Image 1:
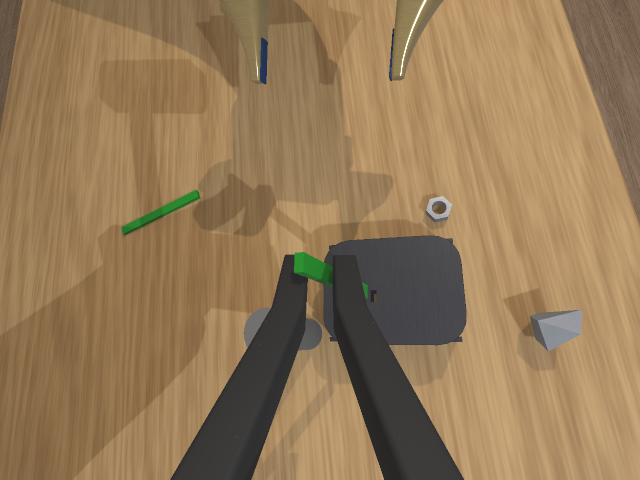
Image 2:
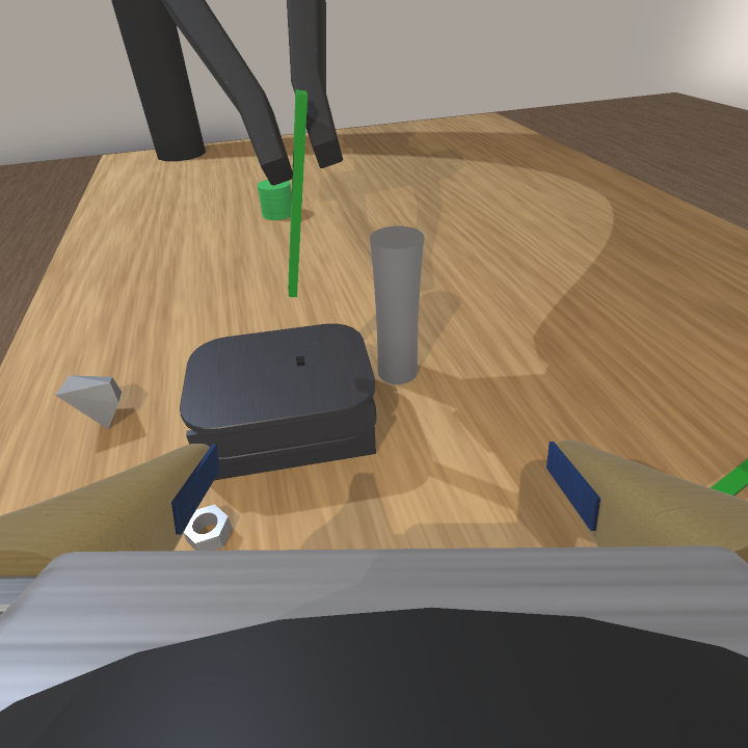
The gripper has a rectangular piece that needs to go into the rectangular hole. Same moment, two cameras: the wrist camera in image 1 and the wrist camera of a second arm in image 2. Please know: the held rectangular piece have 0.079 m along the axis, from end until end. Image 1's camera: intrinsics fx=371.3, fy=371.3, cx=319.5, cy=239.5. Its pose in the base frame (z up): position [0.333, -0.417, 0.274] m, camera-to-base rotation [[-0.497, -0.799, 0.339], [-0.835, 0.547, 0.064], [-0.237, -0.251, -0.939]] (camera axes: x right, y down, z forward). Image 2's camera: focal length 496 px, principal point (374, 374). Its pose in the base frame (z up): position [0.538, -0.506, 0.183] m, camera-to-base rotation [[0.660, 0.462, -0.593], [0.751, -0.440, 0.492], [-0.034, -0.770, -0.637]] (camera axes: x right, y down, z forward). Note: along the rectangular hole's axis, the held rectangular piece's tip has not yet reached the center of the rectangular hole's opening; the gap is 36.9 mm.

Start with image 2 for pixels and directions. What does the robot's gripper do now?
Swing the rectangular piece's top 10° left, pivoting on its tip. Move the rectangular piece 1.4 mm left and 1.7 mm toward the camera. Then push it straight in.
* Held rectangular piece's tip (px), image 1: (364, 291)
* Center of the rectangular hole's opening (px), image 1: (373, 296)
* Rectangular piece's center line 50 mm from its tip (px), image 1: (329, 276)
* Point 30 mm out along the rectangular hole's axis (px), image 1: (368, 290)
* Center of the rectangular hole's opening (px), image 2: (300, 361)
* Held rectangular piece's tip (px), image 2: (292, 292)
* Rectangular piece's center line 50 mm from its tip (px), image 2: (297, 177)
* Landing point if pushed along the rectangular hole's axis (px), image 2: (302, 358)
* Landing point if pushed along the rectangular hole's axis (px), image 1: (371, 298)
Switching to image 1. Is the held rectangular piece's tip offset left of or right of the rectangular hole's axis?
Left
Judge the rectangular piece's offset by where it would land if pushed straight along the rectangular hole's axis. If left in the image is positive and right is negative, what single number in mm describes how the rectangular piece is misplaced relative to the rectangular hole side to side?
+1.4 mm
